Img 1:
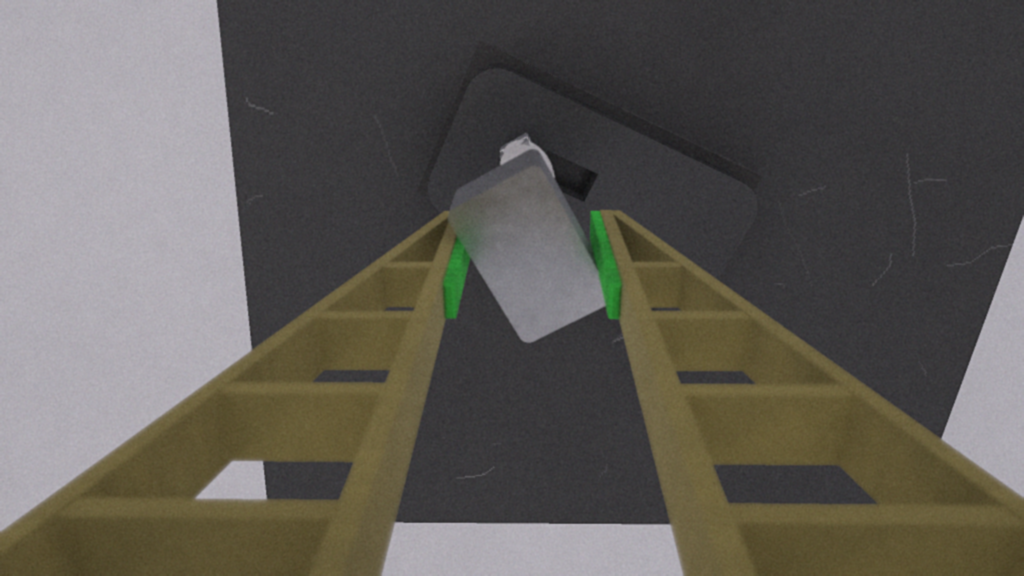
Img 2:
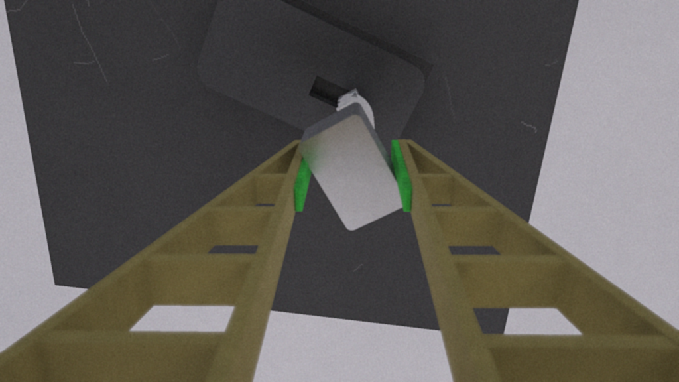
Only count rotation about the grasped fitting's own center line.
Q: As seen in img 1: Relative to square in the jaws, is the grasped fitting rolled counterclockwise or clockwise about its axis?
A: counterclockwise

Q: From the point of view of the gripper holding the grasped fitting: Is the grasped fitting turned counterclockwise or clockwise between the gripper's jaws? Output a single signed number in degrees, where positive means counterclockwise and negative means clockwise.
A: 29

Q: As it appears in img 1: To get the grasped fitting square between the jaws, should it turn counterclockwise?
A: no

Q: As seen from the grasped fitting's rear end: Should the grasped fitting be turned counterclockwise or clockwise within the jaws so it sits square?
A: clockwise
